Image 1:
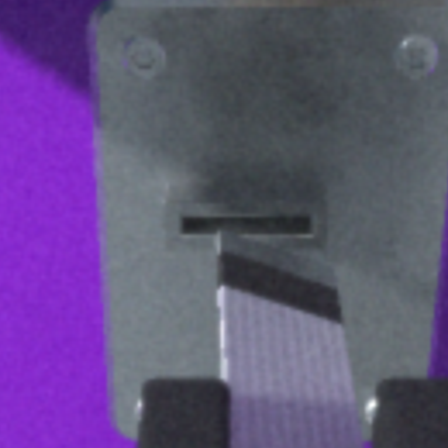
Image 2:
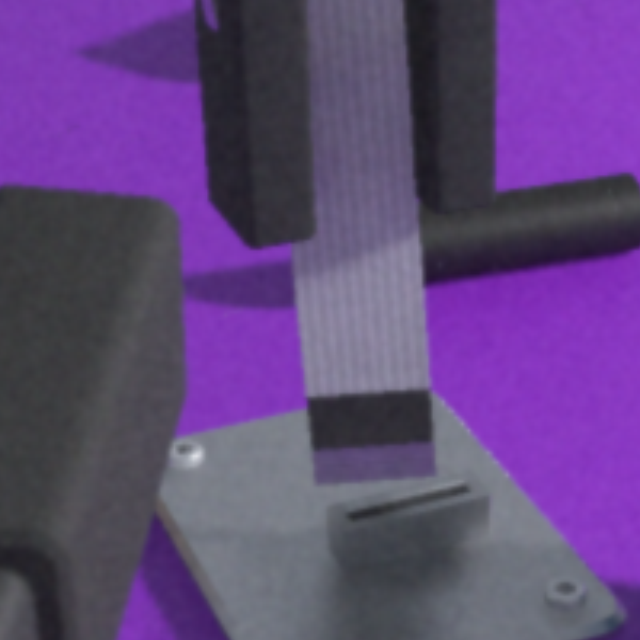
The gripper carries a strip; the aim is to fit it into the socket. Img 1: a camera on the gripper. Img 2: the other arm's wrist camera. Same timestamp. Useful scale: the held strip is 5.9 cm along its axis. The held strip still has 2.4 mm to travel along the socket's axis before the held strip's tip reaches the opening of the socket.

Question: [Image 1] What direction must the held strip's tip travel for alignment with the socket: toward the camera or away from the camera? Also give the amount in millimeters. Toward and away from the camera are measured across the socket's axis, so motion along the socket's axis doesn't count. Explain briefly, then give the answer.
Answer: Image 1: tip at (275, 252), socket at (246, 226)
Image 2: tip at (376, 478), socket at (409, 500)
Let g be the gap along the axis, d the offset away from image 1's camera, and s the offset to the right in image 1
s ≈ 2.7 mm
In image 1 it looks 2.7 mm out along the axis: 0.42 g + 0.91 d - 0.02 s = 2.7
In image 2 it looks 2.3 mm out along the axis: 0.84 g + 0.49 d - 0.26 s = 2.3
Solving: g = 2.5 mm, d = 1.9 mm
Final answer: Toward, 1.9 mm
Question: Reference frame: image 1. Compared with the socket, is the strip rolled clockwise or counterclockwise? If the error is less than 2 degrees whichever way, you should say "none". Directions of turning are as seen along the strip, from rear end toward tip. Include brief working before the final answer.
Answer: Across its tip, its midline runs from (217, 232) to (331, 271)
Matched to the socket, that would run from (213, 252) to (337, 251)
So it's rolled about 22° clockwise
Final answer: Clockwise
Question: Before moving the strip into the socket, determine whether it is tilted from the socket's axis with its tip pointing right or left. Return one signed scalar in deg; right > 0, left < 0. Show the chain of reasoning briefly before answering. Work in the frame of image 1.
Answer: Tip at (275, 252)
20 mm back along its center line: (288, 371)
If it were straight, that would be at (284, 353)
The difference has a component of 2.6 px right
At about 11.51 px/mm, that's 2.6 / 11.51 = 0.2 mm
Its rear end leans asin(0.2 / 20) = 1° that way, so its tip points left
Final answer: -1
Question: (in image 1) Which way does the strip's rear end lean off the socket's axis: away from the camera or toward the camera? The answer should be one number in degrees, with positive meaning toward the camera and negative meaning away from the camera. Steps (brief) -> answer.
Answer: If it were straight, the strip would be seen about 26° from end-on
It's seen about 32° from end-on
Its rear end leans 32 - 26 = 6° away from the camera, so its tip points toward the camera
Final answer: -6
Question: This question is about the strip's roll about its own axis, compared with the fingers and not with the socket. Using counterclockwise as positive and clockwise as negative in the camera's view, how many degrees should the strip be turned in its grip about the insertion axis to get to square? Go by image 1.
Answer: +22°
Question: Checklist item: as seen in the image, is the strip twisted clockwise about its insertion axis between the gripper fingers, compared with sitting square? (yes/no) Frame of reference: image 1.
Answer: Yes
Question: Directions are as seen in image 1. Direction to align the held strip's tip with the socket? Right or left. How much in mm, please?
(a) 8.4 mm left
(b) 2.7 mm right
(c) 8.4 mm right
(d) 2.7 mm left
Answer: d
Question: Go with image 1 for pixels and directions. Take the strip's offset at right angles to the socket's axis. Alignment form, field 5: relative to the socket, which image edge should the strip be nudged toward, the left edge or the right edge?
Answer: Left edge
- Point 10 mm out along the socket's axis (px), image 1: (248, 271)
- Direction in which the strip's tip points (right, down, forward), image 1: [-0.02, -0.62, 0.78]
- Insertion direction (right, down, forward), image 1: [0.00, -0.54, 0.84]
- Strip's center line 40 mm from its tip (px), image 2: (343, 102)
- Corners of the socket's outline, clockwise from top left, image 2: (345, 510), (463, 481), (471, 490), (352, 520)
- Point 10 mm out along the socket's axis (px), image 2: (407, 416)
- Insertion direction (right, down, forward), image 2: [-0.02, 0.87, 0.50]
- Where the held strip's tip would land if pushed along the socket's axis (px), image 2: (376, 498)
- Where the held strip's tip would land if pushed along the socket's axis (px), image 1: (274, 242)
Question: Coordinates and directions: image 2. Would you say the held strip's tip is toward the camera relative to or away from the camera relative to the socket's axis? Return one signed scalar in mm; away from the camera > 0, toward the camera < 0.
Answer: 0.5
